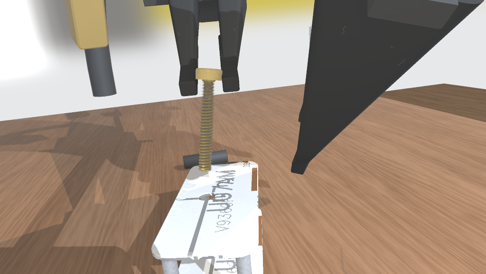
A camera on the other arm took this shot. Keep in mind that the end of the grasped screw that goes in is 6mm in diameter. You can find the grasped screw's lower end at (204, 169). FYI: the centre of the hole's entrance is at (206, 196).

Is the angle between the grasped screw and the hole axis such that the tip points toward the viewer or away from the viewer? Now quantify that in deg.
Toward, 6°
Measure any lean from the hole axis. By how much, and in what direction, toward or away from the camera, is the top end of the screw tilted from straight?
6° away from the camera
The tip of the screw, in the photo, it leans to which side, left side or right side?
left
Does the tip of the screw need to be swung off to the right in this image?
Yes.
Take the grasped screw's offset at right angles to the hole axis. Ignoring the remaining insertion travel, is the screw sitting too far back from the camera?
Yes.
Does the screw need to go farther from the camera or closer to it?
Closer to the camera, by 8.8 mm.
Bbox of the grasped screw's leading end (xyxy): [198, 168, 211, 171]
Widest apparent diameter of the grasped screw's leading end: 13 px
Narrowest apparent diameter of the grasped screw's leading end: 3 px
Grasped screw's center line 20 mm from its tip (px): (206, 125)
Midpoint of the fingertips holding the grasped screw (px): (209, 87)
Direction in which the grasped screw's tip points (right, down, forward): [-0.06, 0.98, 0.16]
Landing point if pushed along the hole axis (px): (207, 187)
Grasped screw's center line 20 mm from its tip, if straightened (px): (199, 126)
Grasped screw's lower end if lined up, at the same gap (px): (204, 177)
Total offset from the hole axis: 0.88 cm
